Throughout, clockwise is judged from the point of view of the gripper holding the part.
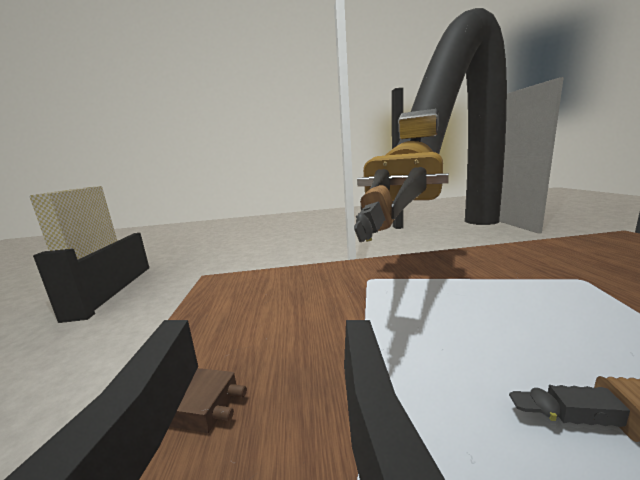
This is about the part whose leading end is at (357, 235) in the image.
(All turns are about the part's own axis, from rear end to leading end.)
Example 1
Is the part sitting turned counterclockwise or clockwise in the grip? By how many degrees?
18 degrees clockwise
